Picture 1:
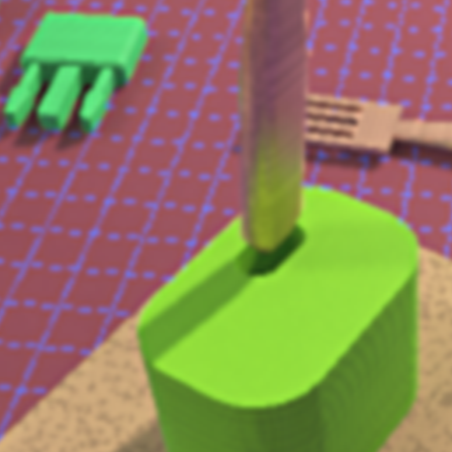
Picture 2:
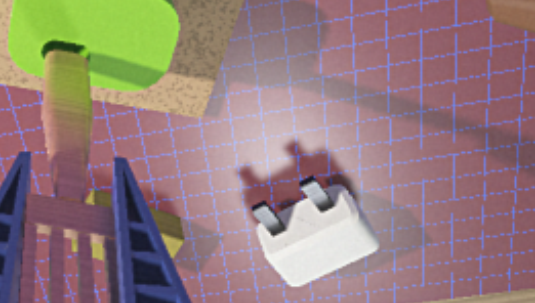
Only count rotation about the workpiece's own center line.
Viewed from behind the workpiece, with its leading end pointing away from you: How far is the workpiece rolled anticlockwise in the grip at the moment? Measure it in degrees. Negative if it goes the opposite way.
-9
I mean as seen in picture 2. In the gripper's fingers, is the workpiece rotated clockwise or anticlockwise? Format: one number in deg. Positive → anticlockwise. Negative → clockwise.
-9
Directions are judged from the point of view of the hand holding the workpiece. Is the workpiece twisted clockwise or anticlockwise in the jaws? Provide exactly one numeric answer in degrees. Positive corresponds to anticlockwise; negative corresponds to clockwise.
-9
